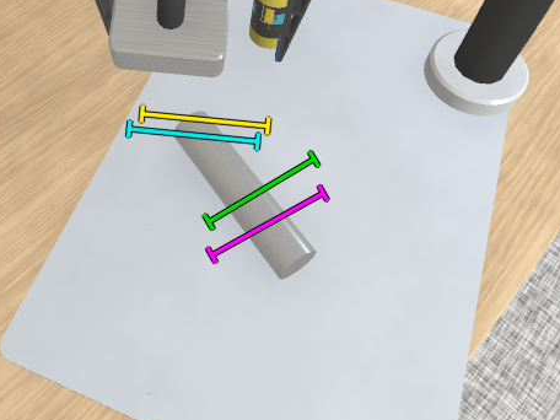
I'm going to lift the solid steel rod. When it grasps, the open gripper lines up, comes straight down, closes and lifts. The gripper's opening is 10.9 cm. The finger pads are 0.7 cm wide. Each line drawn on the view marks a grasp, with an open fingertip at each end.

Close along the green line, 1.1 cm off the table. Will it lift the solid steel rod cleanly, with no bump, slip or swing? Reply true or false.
true
